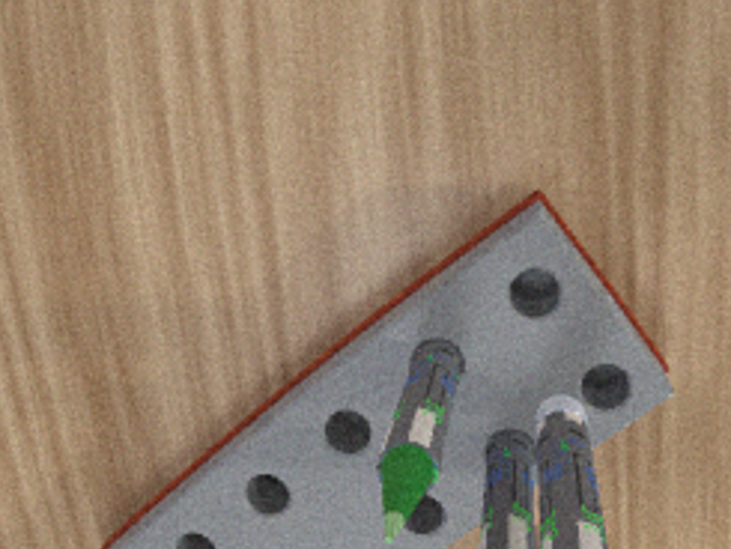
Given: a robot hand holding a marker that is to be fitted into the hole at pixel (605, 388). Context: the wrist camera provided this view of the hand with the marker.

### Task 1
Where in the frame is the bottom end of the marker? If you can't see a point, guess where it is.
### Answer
(560, 417)
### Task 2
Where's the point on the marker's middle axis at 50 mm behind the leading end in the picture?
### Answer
(569, 502)
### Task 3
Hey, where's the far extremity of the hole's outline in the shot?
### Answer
(609, 410)
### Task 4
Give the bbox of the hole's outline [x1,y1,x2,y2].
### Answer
[581, 365, 630, 411]
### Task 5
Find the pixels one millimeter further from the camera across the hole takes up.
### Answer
3.4
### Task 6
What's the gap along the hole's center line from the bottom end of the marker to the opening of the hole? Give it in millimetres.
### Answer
16.5 mm
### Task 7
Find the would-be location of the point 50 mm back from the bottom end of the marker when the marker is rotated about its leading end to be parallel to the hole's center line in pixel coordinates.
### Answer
(569, 502)
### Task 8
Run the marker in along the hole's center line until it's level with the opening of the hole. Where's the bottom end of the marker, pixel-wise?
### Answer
(558, 395)
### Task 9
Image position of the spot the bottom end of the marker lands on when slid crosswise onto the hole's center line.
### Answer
(611, 409)
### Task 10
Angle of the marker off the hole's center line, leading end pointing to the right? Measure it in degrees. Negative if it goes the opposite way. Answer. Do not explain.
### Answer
0
